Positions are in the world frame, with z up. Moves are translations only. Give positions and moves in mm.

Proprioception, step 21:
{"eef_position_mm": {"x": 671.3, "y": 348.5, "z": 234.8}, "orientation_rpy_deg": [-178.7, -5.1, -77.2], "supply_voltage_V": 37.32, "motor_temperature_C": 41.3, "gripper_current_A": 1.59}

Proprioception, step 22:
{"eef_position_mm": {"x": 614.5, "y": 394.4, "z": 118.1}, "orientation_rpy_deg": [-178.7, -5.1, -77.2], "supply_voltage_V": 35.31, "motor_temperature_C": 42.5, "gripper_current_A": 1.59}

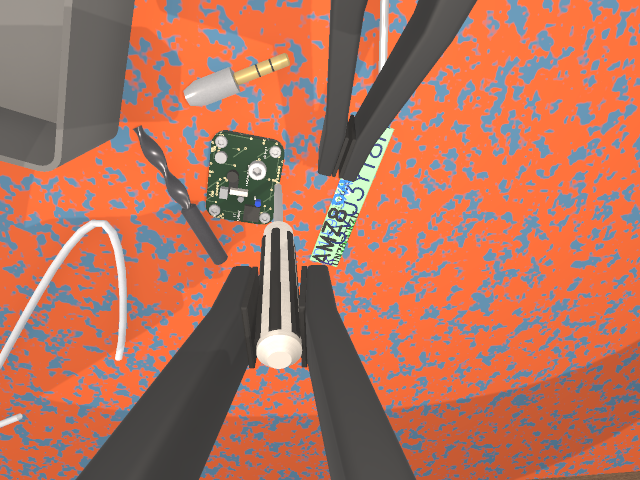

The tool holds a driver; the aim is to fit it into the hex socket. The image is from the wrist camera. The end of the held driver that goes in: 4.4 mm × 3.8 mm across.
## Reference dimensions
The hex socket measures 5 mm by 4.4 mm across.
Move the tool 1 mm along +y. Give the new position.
{"x": 614.5, "y": 395.4, "z": 118.1}
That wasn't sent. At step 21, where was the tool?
{"x": 671.3, "y": 348.5, "z": 234.8}
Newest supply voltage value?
35.31 V
